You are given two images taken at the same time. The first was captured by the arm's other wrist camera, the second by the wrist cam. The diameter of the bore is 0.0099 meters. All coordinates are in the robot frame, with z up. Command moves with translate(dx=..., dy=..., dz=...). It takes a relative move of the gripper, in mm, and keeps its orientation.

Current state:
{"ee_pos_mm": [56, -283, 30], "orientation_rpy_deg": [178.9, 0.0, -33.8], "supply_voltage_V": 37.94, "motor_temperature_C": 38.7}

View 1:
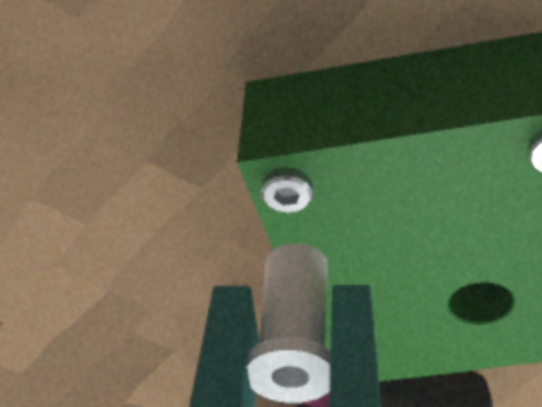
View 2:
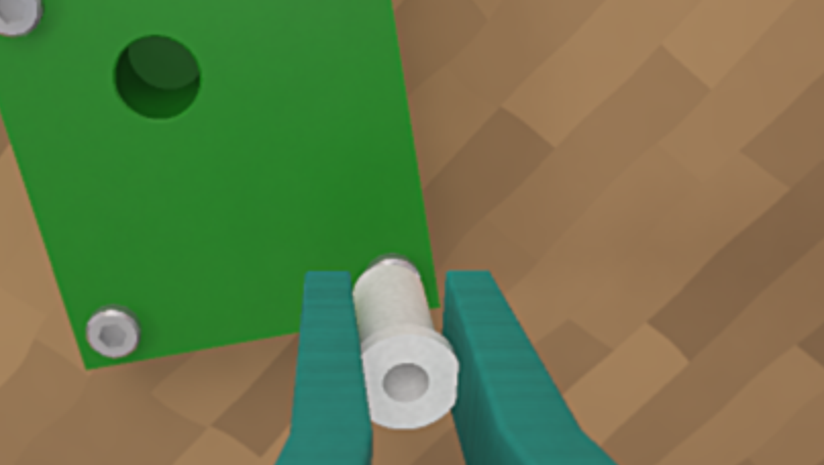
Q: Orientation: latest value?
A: [178.9, 0.0, -33.8]
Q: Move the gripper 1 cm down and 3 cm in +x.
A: translate(dx=30, dy=0, dz=-10)
